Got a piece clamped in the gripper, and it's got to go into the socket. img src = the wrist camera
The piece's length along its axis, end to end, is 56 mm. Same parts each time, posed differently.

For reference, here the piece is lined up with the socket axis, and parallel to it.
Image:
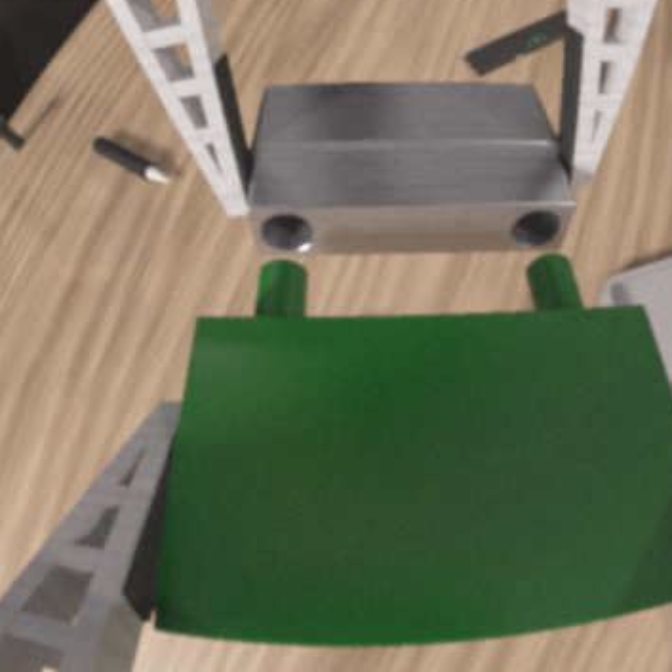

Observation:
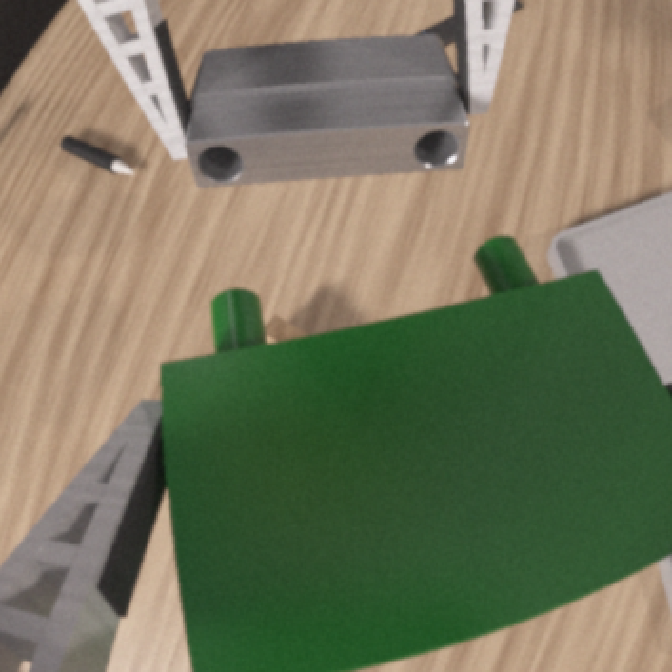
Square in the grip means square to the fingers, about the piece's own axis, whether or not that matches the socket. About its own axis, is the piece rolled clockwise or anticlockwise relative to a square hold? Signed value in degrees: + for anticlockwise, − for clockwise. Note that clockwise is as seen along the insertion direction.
0

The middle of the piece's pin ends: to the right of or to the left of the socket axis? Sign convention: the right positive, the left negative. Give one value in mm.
5.3
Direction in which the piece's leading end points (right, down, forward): [-0.22, -0.73, 0.65]

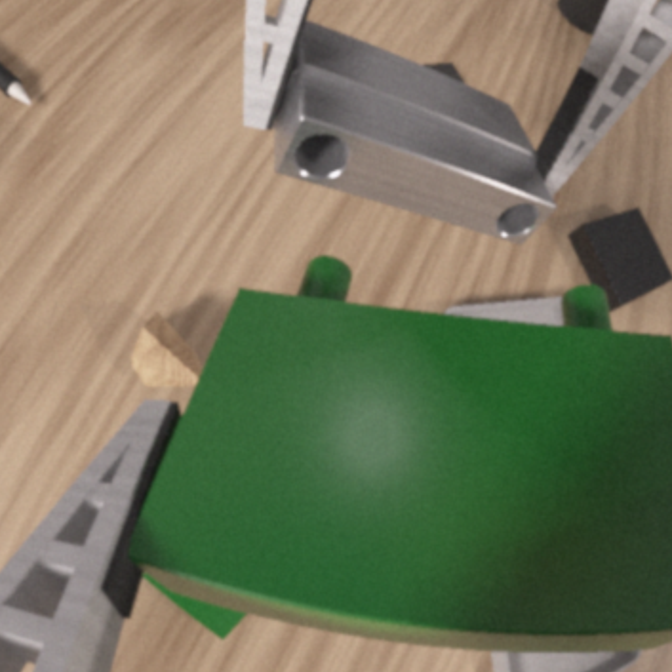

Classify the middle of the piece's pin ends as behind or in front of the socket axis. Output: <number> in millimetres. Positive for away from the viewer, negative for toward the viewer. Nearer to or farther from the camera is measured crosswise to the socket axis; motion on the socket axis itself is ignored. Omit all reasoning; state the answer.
4.3

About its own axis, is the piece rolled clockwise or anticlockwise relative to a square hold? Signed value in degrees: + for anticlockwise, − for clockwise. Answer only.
0

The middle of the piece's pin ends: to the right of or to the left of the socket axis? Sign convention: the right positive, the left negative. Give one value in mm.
0.0
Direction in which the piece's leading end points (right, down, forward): [0.19, -0.65, 0.74]

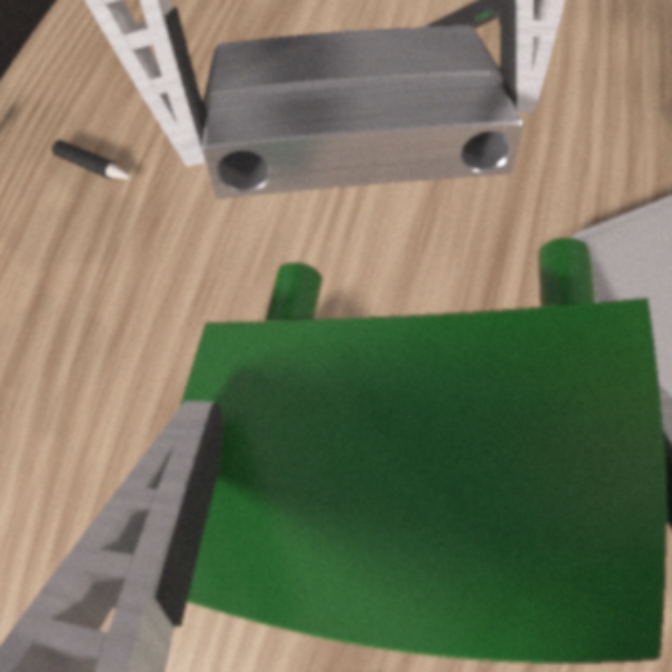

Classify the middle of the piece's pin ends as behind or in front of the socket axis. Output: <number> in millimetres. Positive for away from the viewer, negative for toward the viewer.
5.8

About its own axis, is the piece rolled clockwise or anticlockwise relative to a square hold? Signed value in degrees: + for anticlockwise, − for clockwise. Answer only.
19

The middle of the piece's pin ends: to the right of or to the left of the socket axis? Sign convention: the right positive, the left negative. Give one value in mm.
5.8
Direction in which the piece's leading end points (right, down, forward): [0.15, -0.81, 0.57]

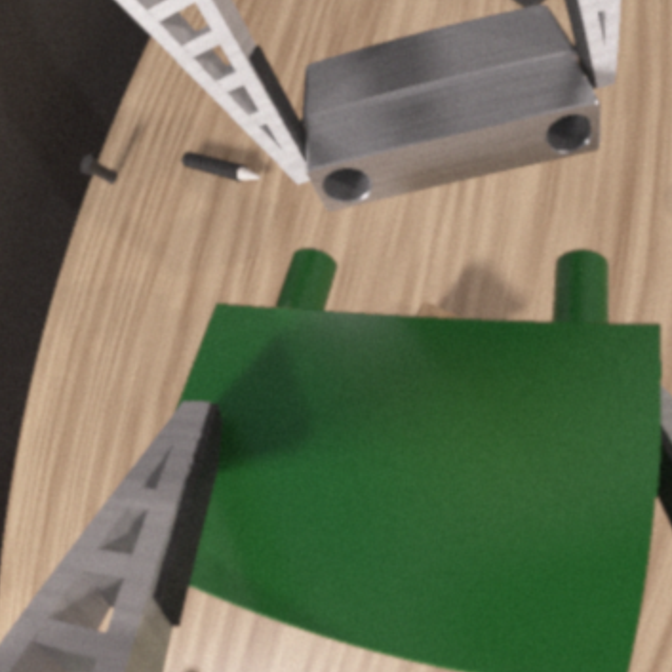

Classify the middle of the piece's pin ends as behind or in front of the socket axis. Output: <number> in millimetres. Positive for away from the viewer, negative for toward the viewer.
-2.6

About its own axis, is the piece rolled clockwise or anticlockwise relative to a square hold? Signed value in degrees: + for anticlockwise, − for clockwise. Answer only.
19

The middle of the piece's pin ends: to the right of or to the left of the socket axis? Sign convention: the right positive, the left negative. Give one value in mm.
-6.3
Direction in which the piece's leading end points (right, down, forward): [0.24, -0.82, 0.51]

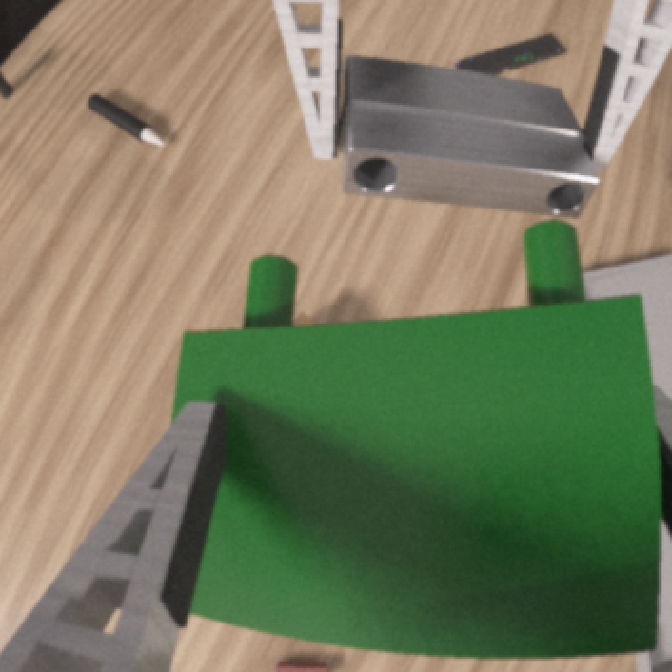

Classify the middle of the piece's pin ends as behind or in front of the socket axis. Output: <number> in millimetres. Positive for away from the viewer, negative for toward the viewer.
-19.7

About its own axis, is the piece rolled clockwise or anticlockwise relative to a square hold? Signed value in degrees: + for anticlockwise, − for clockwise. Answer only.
19

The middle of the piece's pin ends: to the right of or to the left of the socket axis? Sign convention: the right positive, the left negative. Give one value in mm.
-14.9
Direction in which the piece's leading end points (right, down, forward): [0.05, -0.90, 0.44]

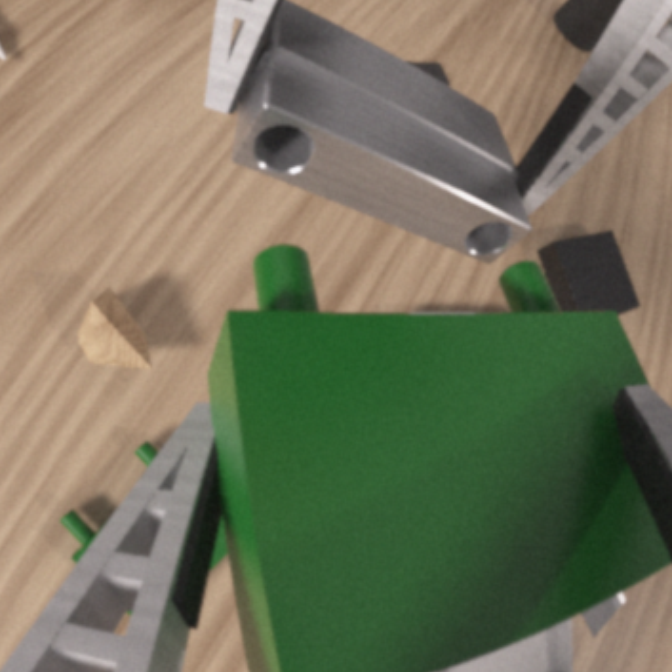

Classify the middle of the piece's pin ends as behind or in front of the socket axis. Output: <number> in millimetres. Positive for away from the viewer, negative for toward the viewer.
2.8

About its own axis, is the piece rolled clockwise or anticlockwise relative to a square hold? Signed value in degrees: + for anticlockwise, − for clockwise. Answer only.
-22

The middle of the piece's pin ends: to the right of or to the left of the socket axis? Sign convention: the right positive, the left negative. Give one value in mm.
0.7
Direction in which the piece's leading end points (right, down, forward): [-0.20, -0.78, 0.60]
